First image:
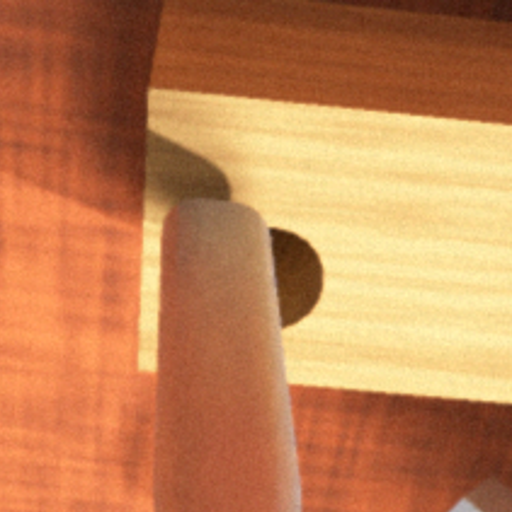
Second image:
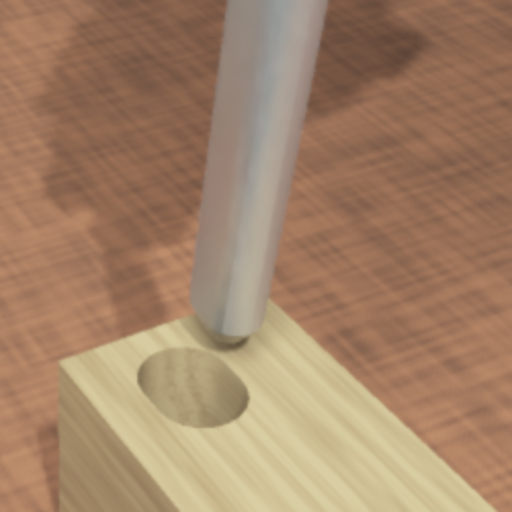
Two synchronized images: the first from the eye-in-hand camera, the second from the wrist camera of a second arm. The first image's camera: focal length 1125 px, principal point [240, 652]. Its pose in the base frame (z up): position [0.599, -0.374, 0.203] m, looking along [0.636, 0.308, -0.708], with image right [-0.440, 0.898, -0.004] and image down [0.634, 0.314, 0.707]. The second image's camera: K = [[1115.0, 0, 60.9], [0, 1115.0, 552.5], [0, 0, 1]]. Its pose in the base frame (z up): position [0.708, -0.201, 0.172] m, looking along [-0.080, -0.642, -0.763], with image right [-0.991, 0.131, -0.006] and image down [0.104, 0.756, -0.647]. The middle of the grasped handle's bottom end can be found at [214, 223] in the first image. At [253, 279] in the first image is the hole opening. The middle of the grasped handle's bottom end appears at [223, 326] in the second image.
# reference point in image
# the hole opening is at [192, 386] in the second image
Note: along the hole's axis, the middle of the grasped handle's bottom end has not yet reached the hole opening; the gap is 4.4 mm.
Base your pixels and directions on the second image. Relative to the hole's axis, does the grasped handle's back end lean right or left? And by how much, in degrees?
1 deg right

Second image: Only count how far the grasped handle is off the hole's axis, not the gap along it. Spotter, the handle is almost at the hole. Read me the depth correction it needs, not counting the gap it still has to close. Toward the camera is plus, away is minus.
+11 mm

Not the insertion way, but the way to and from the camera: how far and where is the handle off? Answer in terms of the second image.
11 mm too far from the camera

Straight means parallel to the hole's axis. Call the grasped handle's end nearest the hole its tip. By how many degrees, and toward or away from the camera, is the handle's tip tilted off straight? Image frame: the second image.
2 degrees, away from the camera.

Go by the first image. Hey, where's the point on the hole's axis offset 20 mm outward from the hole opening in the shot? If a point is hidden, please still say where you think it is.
[254, 349]

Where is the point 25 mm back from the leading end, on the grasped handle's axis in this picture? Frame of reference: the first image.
[218, 313]

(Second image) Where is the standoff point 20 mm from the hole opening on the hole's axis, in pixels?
[203, 287]

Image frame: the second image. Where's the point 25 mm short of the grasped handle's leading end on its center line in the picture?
[244, 198]

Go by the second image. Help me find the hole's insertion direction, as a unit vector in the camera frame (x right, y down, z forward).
[0.01, 0.65, 0.76]

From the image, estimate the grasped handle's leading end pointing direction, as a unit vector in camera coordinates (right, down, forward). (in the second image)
[-0.01, 0.62, 0.78]

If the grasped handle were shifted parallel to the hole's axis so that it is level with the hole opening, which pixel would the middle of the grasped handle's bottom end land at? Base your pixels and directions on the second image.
[220, 346]

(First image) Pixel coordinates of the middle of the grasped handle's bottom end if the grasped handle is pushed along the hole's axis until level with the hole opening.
[215, 210]

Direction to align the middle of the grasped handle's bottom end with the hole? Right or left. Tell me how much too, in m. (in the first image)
0.006 m right

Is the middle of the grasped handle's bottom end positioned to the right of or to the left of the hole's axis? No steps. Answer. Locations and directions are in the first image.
Left

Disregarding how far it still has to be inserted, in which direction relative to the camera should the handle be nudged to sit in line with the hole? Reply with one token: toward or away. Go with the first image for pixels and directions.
away

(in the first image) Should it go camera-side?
No.
